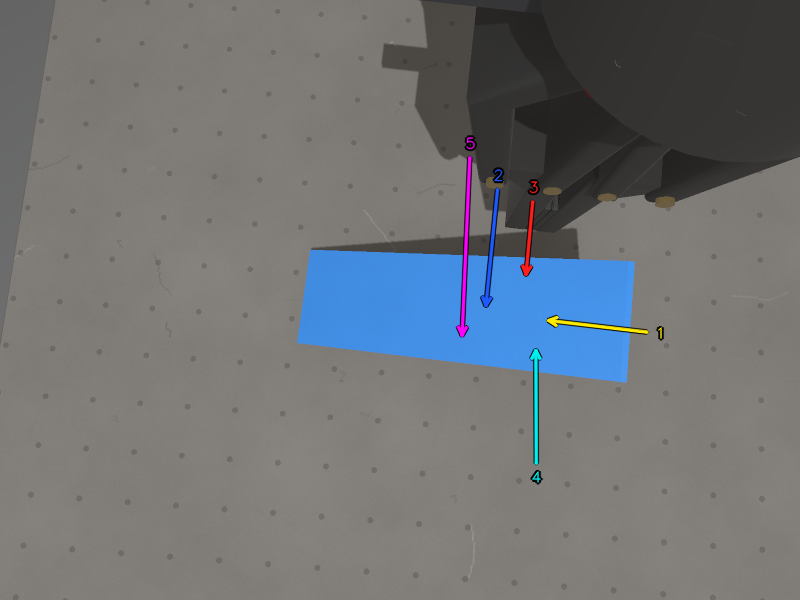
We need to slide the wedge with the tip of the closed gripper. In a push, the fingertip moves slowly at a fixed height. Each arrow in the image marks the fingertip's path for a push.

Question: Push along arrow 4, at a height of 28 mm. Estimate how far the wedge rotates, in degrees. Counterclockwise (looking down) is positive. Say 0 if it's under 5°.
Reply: 11
